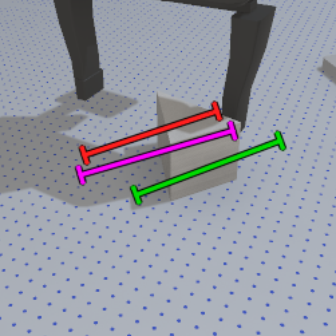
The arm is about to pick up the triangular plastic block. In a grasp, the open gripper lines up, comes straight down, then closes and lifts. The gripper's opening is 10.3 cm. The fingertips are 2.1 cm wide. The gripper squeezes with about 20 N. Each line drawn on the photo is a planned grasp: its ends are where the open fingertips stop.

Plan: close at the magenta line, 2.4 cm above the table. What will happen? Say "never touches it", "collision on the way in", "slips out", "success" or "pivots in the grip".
success
